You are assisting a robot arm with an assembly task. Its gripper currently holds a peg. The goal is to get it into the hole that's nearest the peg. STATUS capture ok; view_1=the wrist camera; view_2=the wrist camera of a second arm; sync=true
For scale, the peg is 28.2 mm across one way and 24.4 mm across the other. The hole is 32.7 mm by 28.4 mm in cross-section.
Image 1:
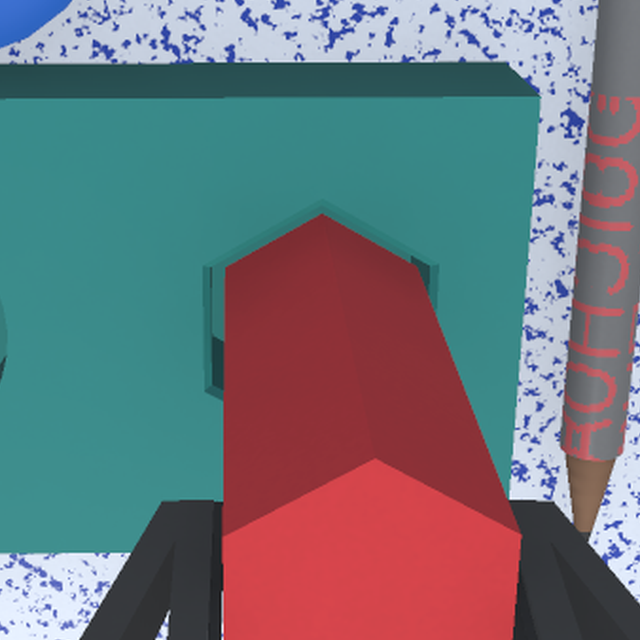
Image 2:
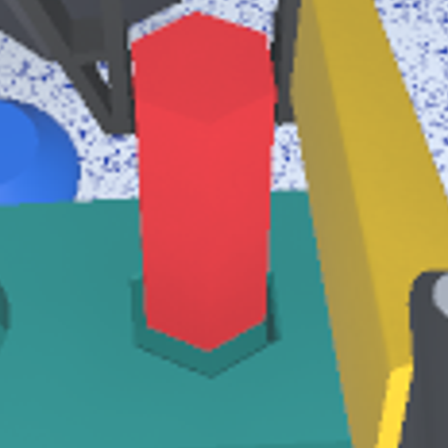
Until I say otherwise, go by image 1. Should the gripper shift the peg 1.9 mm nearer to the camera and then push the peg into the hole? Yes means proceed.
No. That move goes the wrong way. Move the peg 1.9 mm further from the camera. Then guide it straight in.
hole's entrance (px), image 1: (319, 329)
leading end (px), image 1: (320, 319)
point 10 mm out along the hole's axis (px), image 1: (325, 357)
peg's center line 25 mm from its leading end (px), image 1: (333, 396)
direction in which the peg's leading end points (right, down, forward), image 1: [-0.02, -0.39, 0.92]
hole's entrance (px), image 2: (204, 306)
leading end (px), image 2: (203, 294)
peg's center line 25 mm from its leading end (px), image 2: (202, 221)
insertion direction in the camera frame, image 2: [0.05, 0.69, 0.72]
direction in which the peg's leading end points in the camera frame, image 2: [0.06, 0.69, 0.72]
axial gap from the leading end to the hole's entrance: 1.6 mm
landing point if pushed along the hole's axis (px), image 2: (203, 299)
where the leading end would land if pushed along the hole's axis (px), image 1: (319, 314)
